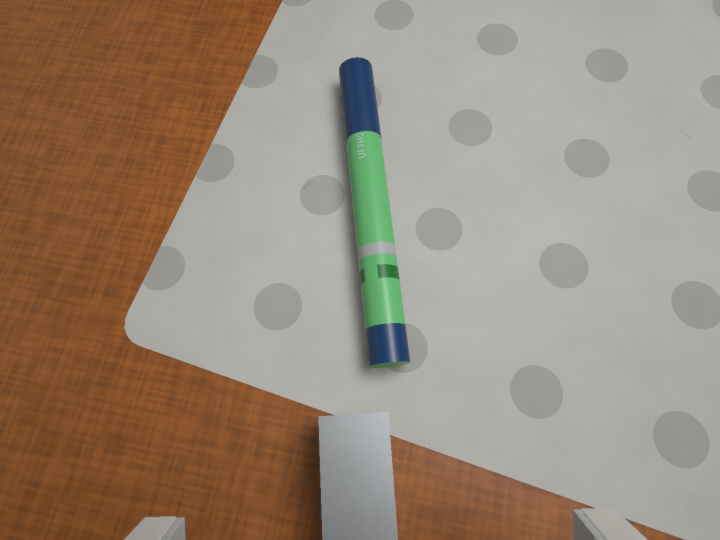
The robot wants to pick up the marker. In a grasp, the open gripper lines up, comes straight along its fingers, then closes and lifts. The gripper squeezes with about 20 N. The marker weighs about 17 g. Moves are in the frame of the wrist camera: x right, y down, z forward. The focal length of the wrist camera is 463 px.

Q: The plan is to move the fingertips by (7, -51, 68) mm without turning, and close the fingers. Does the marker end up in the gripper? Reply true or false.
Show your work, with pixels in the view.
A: Open fingertips: (267, 311) and (511, 304)
Their height above the table: 9 mm
Way in: clear.
The fingers overlap it by 9 mm from their tips.
Width at the pads: 15 mm
Once gripped, the pads press on it about 10° from head-on.
Weight: about 17 g
Center of mass: (370, 200)
The pads can hold that.
Answer: true

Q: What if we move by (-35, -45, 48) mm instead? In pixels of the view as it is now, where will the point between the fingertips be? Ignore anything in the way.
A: (272, 328)
